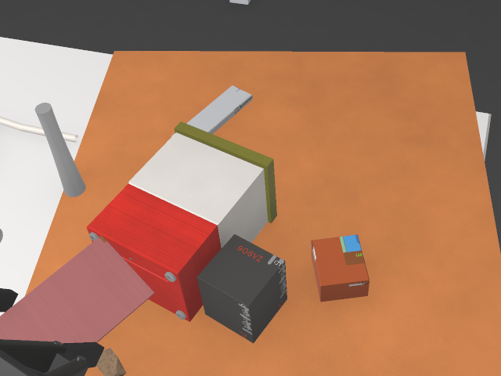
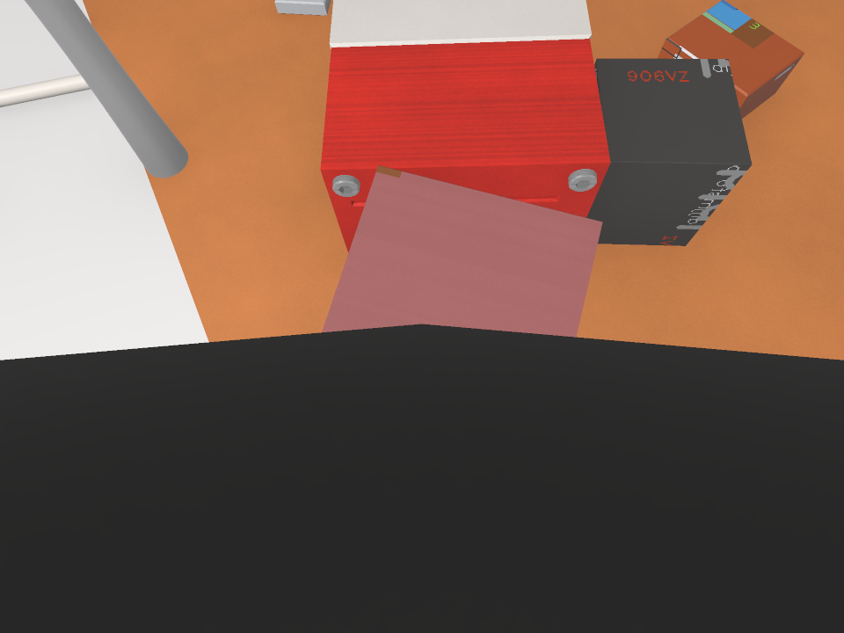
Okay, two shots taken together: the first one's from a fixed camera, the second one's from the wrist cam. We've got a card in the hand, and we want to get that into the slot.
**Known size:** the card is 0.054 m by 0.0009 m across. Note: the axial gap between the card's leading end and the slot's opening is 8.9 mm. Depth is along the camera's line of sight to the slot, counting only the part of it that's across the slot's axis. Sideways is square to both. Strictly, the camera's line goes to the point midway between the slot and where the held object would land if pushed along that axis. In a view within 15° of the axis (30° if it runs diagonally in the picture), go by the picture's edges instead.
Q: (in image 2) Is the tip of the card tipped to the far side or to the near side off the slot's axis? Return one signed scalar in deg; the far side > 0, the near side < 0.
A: -8
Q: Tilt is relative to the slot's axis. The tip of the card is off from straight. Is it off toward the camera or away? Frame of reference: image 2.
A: toward
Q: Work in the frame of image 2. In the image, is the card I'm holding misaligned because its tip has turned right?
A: Yes
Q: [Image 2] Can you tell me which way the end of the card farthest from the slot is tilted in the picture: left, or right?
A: Left
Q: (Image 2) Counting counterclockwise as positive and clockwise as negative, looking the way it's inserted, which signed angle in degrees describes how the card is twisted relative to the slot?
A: -2°
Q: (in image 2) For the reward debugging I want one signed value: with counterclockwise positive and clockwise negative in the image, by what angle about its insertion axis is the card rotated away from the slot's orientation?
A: -2°
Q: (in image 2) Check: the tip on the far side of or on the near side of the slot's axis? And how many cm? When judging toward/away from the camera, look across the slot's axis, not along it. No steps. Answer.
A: 1.50 cm to the near side
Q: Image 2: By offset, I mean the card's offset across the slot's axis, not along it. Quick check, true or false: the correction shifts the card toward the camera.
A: False
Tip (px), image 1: x=127, y=263
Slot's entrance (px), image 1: x=132, y=262
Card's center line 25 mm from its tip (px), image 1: x=93, y=291
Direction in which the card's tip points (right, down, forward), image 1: [0.74, -0.62, 0.28]
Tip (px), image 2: x=488, y=193
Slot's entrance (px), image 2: x=454, y=201
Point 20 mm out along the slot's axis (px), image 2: x=456, y=267
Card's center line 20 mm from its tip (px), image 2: x=466, y=271
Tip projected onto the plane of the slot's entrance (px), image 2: x=486, y=162
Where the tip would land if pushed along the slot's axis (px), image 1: x=136, y=252
